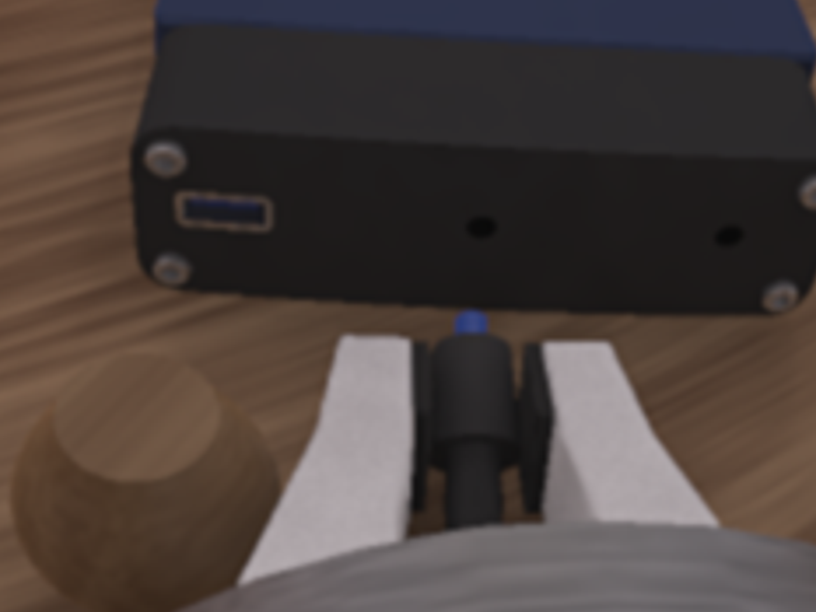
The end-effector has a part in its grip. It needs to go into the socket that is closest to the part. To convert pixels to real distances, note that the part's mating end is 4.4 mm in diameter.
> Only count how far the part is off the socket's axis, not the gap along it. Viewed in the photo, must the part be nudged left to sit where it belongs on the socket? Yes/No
No
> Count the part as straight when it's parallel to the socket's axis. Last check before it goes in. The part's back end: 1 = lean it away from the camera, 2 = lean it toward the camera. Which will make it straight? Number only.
2
